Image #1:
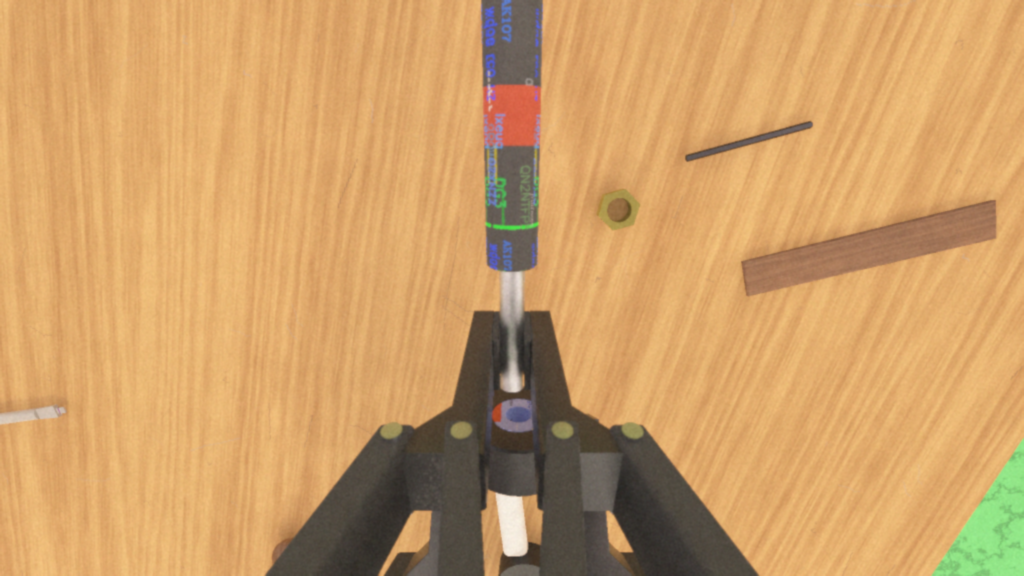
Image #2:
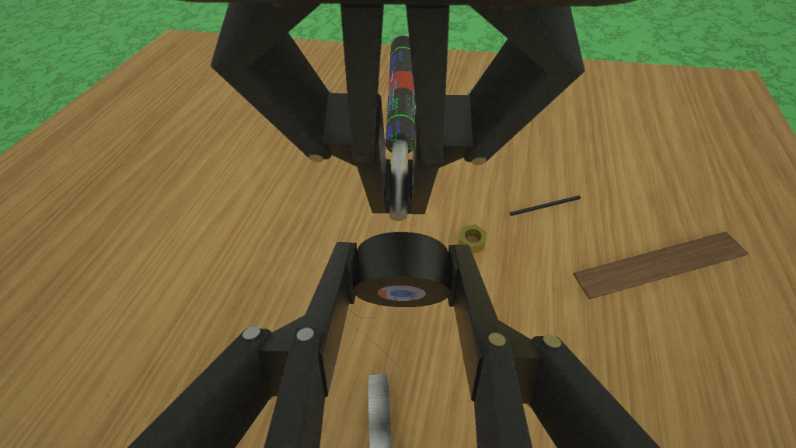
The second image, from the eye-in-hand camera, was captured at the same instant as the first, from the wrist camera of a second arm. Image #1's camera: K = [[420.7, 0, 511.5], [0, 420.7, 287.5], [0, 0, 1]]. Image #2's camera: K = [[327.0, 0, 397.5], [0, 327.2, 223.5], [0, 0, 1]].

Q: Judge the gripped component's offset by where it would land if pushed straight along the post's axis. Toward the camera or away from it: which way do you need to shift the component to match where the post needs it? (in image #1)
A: Toward

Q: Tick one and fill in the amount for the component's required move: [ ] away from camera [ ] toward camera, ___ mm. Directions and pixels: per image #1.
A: Toward camera, 5 mm

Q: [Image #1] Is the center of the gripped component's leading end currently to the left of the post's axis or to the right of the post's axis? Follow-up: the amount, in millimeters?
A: right, 2 mm

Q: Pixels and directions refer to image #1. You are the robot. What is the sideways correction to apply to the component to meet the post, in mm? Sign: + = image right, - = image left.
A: -2 mm

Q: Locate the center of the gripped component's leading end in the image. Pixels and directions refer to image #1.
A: (518, 414)

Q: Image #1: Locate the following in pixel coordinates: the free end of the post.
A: (512, 385)

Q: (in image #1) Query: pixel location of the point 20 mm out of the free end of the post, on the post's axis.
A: (512, 433)

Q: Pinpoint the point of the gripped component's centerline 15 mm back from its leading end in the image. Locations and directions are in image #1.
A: (518, 447)

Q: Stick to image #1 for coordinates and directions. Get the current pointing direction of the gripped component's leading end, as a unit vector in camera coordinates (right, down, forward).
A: [0.00, -0.94, -0.34]

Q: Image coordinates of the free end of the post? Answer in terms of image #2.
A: (398, 216)

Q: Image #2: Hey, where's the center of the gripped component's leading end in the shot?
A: (402, 252)

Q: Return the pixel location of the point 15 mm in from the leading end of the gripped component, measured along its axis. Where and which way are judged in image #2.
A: (401, 285)

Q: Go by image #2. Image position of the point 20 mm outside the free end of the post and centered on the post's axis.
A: (396, 257)

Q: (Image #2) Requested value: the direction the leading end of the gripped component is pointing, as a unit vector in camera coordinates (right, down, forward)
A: [0.03, -0.86, 0.50]

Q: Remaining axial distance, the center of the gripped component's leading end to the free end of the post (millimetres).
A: 15 mm

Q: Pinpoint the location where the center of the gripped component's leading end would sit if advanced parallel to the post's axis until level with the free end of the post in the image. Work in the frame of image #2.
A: (403, 222)

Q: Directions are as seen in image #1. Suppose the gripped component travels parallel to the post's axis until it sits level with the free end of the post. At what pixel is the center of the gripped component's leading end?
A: (518, 377)
